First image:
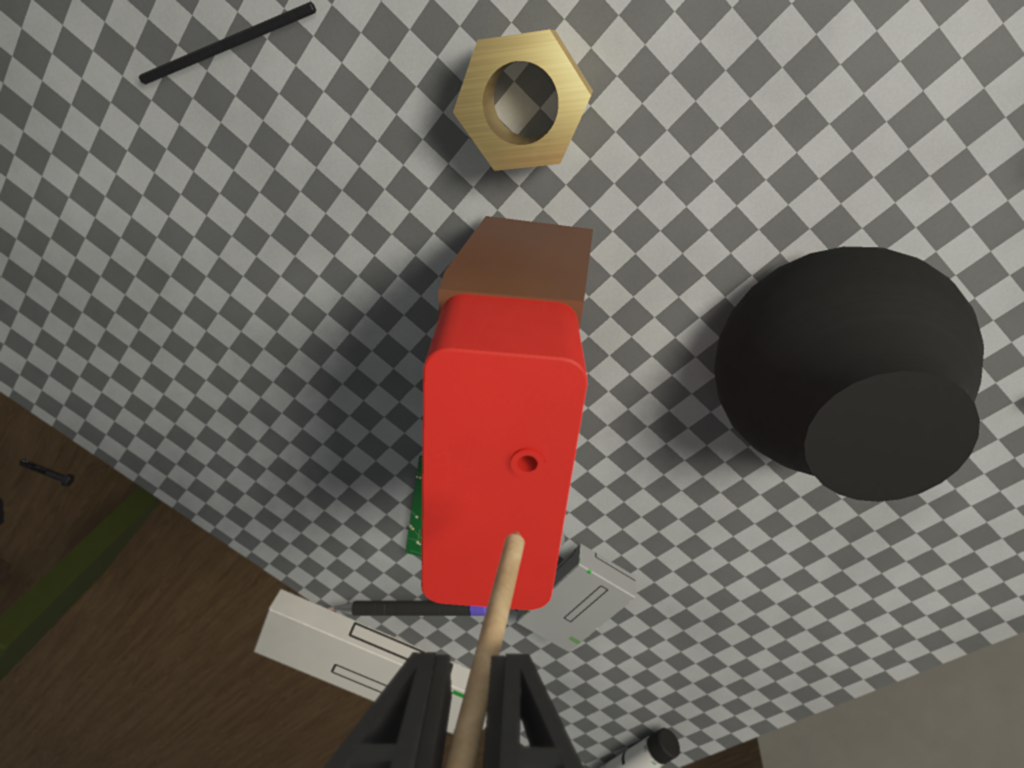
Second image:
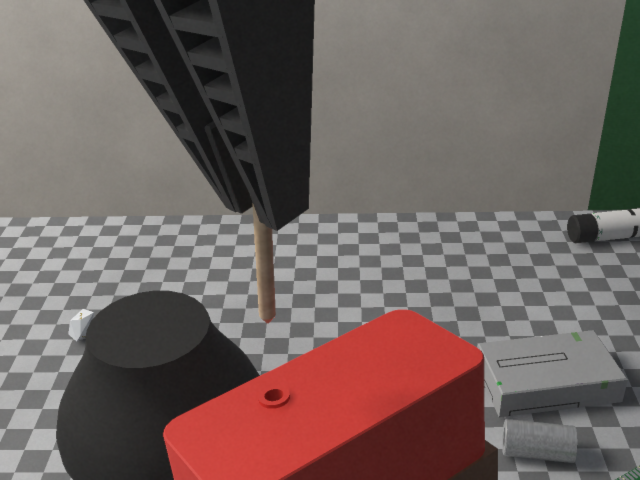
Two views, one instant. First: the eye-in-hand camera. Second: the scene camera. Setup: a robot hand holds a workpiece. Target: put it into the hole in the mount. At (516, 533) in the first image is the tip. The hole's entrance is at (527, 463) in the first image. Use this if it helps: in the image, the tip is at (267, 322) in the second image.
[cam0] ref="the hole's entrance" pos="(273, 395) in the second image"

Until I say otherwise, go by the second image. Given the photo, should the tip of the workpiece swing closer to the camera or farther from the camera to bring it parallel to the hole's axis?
closer
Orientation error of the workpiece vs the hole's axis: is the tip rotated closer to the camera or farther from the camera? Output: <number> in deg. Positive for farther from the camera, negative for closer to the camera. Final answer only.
8
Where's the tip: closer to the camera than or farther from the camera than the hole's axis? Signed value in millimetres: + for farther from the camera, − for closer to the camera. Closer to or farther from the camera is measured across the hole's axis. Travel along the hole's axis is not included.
-2
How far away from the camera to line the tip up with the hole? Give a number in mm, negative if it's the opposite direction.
2
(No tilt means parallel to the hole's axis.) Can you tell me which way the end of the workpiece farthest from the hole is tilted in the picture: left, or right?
Right
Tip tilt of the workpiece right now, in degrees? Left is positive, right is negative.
+5°
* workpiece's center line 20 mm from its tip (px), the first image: (498, 608)
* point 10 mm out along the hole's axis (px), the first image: (527, 490)
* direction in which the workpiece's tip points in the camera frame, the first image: [0.18, -0.49, 0.85]
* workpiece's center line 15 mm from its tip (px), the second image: (265, 273)
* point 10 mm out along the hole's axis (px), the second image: (269, 364)
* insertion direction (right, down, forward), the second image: [0.10, 0.89, 0.45]
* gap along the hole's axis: 24 mm
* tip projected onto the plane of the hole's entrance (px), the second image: (279, 398)
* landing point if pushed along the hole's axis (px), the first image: (518, 464)
